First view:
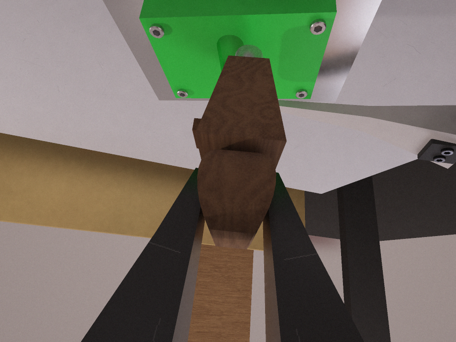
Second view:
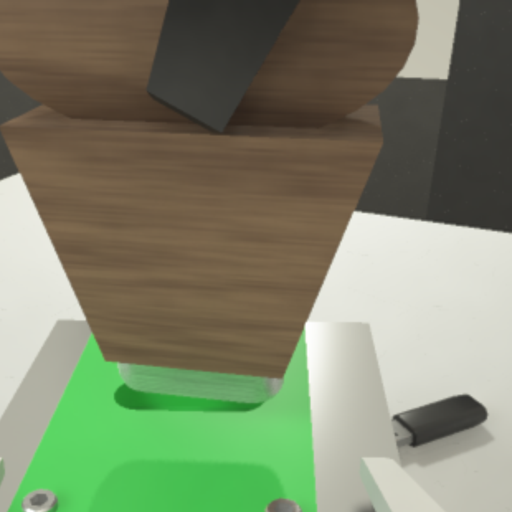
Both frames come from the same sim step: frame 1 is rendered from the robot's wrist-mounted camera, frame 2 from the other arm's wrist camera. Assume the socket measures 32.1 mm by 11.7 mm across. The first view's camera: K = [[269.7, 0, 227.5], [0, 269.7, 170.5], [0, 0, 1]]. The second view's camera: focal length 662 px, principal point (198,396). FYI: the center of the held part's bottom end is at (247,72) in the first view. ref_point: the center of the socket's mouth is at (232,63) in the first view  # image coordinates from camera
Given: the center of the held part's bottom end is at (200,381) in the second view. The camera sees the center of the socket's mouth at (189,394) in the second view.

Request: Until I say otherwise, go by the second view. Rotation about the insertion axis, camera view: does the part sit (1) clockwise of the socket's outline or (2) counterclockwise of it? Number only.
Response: 1
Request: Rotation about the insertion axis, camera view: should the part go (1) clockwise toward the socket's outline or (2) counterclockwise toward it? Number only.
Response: 2
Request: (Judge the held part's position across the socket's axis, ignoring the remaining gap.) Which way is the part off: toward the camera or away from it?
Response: Toward the camera, 8 mm.
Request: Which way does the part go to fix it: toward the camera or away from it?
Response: Away from the camera, 8 mm.
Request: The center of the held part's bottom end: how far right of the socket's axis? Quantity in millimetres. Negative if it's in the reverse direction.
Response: 2
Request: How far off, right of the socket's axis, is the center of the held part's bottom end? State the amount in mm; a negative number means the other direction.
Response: 2
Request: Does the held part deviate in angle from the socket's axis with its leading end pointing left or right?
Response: Left
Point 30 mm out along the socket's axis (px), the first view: (227,119)
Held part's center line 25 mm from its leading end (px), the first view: (243,120)
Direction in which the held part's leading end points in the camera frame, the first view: [0.10, -0.92, 0.38]
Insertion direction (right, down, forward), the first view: [0.08, -0.93, 0.35]
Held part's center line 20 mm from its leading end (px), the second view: (200,285)
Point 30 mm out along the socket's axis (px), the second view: (180,259)
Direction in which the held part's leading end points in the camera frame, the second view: [0.00, 0.83, 0.56]
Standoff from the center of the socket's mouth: 8 mm
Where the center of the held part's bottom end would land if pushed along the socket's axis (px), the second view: (202,417)
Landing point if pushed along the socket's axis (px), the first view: (248,57)
